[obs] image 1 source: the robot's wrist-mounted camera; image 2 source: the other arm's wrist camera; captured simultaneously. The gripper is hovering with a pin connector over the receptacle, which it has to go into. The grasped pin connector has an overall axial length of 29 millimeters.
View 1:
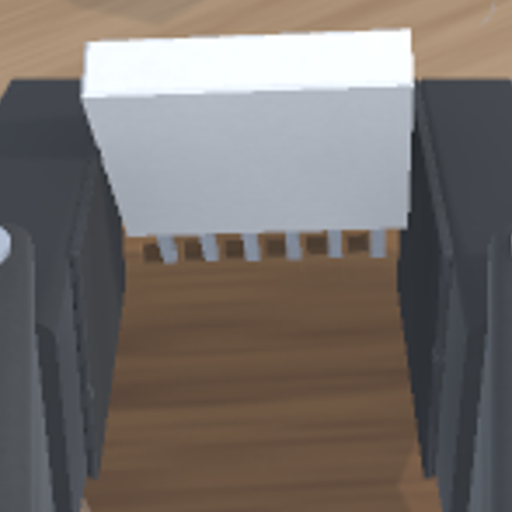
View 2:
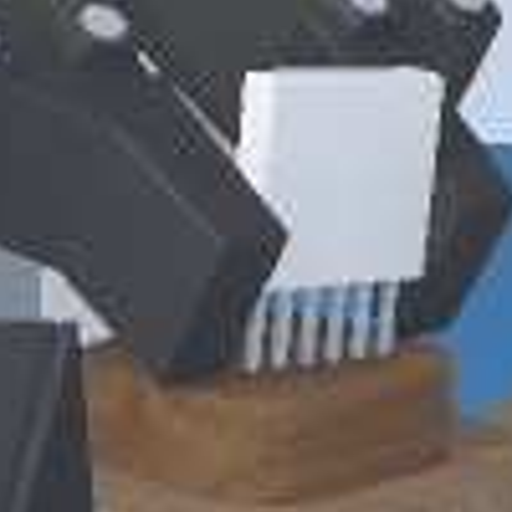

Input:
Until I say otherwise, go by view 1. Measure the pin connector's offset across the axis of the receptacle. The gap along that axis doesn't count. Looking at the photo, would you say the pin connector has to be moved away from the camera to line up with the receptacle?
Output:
Yes
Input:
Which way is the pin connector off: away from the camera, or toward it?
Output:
toward
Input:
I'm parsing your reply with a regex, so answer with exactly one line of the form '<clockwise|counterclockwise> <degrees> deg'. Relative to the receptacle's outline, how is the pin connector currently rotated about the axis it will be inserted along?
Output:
clockwise 3.0 deg
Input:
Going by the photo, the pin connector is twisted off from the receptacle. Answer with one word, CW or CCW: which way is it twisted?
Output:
CW
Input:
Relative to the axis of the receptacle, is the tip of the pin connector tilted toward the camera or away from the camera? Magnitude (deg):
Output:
toward, 3.9°
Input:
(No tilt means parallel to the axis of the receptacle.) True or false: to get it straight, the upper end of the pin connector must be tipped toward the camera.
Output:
True
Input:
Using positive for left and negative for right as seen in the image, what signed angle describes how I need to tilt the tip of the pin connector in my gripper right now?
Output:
4.0°
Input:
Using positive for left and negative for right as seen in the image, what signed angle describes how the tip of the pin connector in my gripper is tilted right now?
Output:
-4.0°
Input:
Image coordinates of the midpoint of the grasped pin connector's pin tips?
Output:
(273, 254)
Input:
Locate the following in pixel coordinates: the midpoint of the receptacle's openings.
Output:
(254, 247)
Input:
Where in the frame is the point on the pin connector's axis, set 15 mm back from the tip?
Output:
(261, 166)
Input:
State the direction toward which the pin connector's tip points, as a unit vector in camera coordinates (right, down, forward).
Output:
[0.07, 0.48, 0.88]
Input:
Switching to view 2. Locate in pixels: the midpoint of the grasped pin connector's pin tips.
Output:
(318, 360)
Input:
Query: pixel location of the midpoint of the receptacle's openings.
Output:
(336, 368)
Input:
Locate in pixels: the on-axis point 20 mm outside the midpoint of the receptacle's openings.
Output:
(336, 173)
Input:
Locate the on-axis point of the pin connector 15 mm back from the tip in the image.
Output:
(332, 215)
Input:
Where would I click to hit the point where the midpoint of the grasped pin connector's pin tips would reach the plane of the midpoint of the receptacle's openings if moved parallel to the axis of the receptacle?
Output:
(318, 368)
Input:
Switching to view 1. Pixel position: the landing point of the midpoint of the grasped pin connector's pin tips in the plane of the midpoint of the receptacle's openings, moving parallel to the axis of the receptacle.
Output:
(273, 258)
